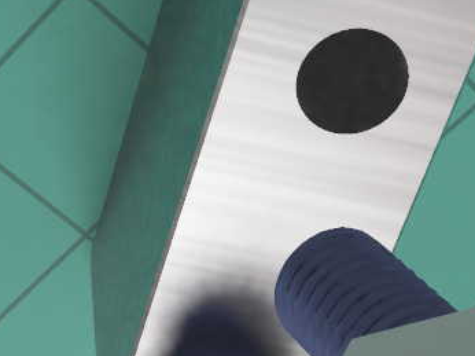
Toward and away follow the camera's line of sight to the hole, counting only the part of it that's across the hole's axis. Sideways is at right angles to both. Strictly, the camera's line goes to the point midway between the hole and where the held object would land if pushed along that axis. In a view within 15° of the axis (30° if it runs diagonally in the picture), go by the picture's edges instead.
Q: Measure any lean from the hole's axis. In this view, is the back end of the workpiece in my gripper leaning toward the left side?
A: No

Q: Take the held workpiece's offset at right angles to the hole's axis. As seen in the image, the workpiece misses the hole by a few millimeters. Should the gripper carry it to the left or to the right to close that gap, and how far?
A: To the right, 7.1 mm

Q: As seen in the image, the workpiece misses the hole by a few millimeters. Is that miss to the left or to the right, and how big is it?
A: To the left, 7.1 mm

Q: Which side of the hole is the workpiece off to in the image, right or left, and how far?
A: Left, 7.1 mm
